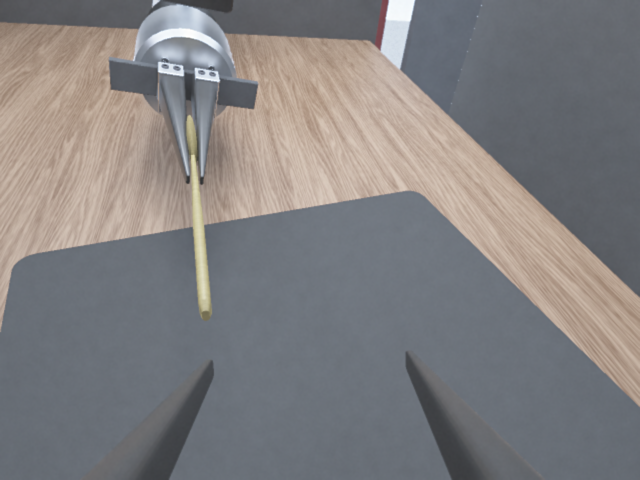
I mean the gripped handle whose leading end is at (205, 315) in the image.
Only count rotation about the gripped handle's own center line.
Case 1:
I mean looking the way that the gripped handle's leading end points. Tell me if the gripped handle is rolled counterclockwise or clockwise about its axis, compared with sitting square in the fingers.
Clockwise
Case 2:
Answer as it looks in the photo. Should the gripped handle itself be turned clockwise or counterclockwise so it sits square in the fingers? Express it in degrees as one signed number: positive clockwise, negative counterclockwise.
9
